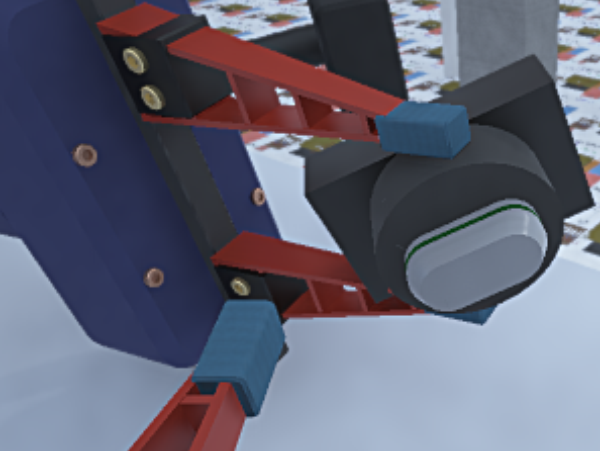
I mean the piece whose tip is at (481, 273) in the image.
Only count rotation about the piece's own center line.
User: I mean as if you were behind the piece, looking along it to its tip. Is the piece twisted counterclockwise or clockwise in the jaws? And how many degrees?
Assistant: clockwise, 13.8°

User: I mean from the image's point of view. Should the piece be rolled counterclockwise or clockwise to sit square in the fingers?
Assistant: clockwise

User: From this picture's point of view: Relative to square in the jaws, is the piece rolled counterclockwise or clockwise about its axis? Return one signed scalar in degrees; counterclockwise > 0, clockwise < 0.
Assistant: 13.8
